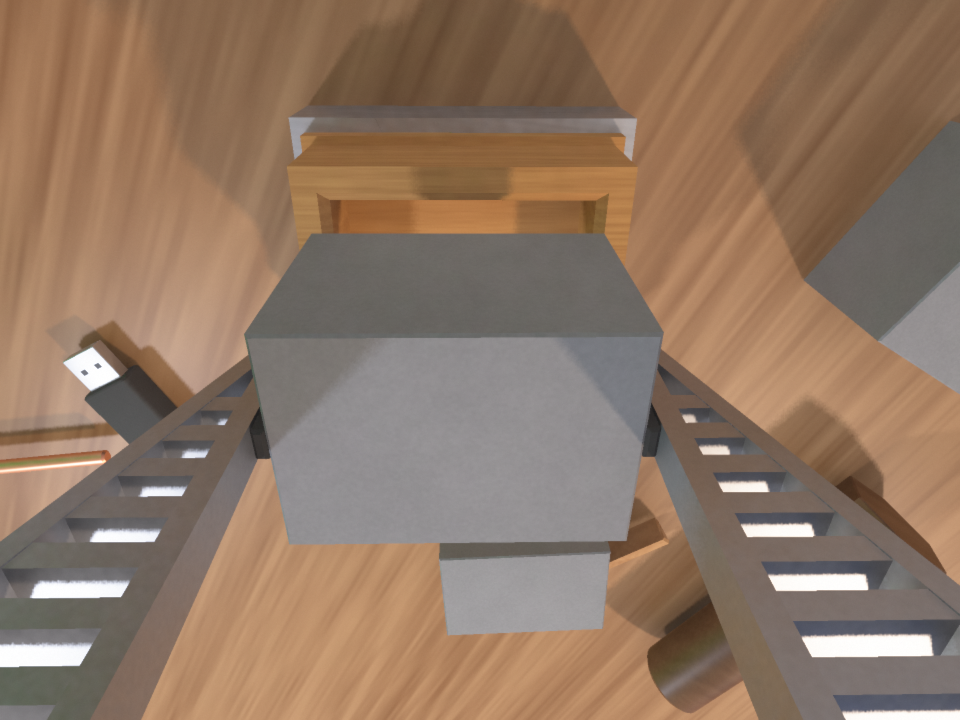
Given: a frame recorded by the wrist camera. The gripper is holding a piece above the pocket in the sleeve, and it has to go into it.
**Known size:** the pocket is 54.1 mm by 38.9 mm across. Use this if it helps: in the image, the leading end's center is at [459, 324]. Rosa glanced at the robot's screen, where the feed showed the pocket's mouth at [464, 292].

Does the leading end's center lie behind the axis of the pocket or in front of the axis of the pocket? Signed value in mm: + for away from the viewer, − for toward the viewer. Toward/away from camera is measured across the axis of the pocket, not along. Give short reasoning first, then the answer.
Leading end at [459, 324], pocket at [464, 292]
Gap along the axis ≈ 17.4 mm
Pushed straight in, it lands at [460, 287]
Its miss has a component of 4.7 px toward the viewer
Scale that way ≈ 4.27 px/mm
Offset = 4.7 / 4.27 = 1.1 mm
Final answer: -1.1
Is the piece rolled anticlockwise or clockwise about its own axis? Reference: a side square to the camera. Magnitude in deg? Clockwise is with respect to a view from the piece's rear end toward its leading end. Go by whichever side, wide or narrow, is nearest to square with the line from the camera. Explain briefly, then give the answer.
Across its leading end, its midline runs from [327, 324] to [591, 323]
Square to the camera, that would run from [326, 321] to [590, 326]
So it's rolled about 2° anticlockwise
Final answer: Anticlockwise, 2°
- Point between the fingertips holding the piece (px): [459, 352]
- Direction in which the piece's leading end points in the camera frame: [-0.02, -0.51, 0.86]
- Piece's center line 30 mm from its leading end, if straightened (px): [457, 416]
